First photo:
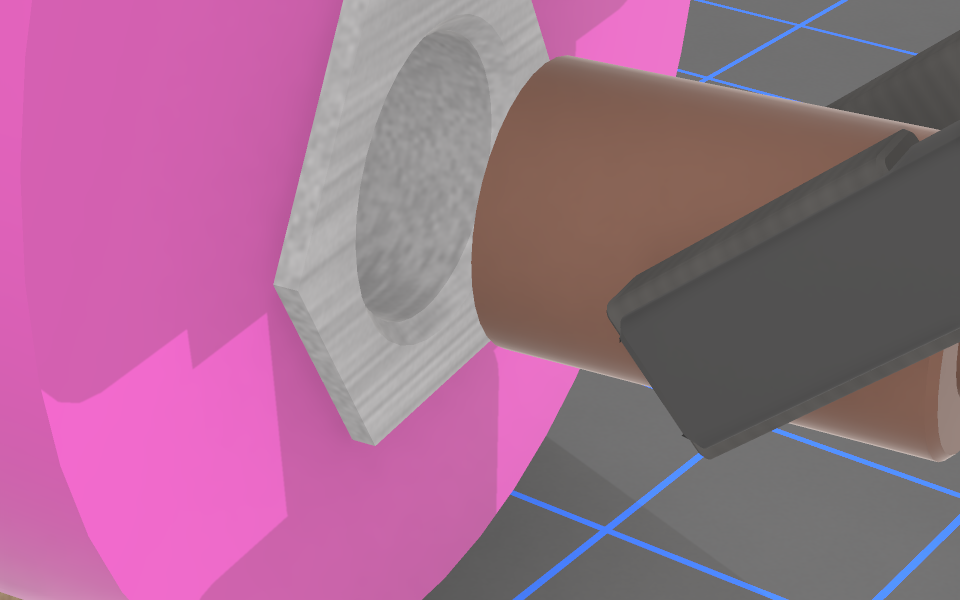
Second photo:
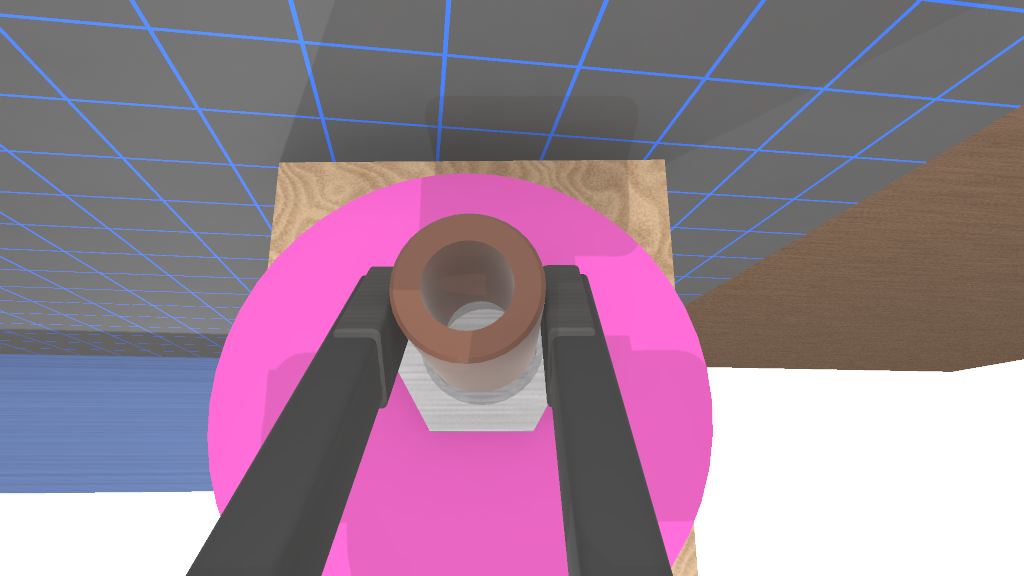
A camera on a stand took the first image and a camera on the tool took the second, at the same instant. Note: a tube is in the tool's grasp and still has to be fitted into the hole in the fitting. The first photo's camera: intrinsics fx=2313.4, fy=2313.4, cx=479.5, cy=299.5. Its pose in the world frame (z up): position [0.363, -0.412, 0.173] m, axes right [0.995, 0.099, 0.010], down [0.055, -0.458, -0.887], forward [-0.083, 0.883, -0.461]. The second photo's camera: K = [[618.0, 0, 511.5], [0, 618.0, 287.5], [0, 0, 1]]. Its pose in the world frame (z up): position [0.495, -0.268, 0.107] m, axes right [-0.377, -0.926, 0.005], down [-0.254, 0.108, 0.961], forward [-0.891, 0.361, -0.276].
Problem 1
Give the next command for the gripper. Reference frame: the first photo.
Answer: It's lined up and straight, so push it straight in.
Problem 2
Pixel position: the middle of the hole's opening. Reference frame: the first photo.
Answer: (440, 181)
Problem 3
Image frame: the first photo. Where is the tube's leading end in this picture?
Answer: (541, 203)
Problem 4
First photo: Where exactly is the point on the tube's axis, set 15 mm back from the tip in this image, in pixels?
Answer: (677, 235)
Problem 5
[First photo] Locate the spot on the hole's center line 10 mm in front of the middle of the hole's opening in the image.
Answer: (527, 201)
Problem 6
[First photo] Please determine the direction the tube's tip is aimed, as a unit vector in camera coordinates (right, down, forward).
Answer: [-0.89, -0.22, 0.41]
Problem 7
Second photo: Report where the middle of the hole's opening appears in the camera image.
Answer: (482, 342)
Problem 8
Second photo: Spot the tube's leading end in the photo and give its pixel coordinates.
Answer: (480, 334)
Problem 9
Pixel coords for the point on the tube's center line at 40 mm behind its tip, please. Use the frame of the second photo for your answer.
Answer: (469, 293)
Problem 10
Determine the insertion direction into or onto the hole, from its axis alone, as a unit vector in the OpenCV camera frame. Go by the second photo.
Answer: [0.01, 0.28, 0.96]
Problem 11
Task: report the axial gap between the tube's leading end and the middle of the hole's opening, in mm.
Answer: 11.6 mm
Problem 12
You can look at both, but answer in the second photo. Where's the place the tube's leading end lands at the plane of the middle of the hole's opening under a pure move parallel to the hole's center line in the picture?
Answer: (482, 342)
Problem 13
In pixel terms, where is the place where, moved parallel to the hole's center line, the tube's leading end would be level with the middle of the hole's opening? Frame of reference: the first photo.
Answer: (440, 180)
